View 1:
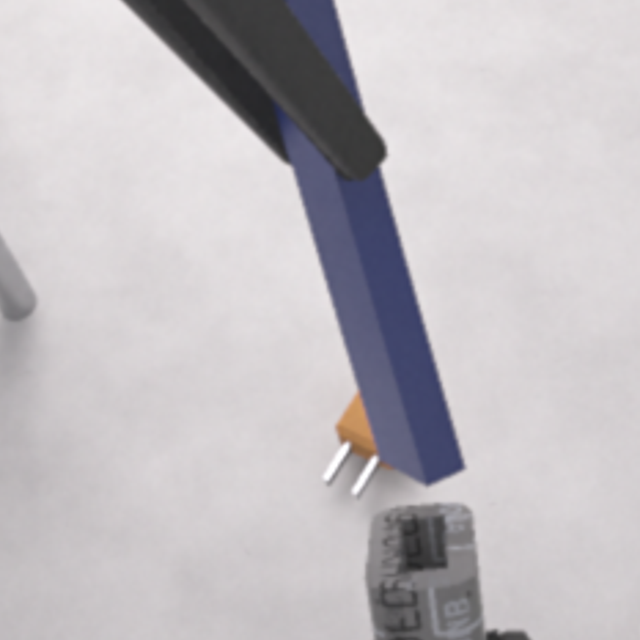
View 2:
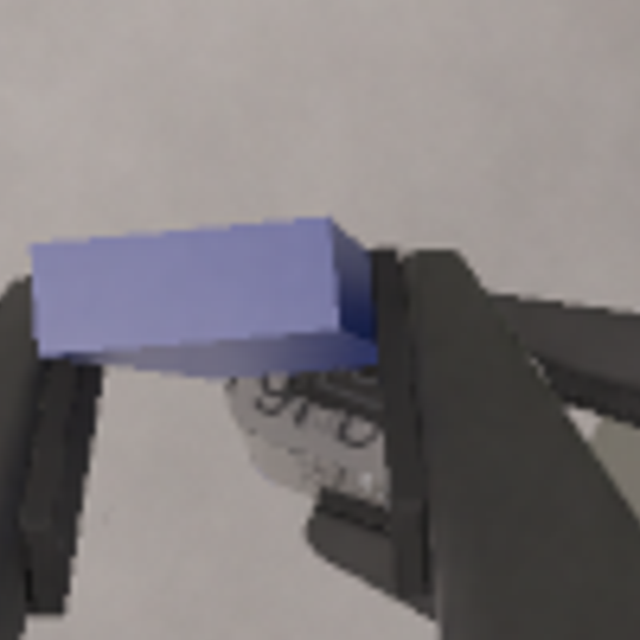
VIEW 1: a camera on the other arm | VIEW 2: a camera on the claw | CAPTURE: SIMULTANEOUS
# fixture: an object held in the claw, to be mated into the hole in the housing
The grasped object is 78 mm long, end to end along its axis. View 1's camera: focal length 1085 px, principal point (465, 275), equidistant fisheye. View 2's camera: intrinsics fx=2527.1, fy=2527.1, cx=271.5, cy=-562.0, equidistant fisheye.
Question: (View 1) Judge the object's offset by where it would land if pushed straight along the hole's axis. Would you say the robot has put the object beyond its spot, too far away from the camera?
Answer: Yes
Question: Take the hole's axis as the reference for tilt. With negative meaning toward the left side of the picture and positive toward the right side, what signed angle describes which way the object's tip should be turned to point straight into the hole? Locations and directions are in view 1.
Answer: -9°
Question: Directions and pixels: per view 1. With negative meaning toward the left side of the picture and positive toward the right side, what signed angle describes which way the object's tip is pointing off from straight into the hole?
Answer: +9°
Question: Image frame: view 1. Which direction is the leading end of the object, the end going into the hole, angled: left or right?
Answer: right
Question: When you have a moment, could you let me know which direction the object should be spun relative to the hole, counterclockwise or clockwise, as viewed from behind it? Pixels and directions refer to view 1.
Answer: Clockwise
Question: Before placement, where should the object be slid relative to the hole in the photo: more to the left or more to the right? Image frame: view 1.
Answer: It should be slid more to the left.
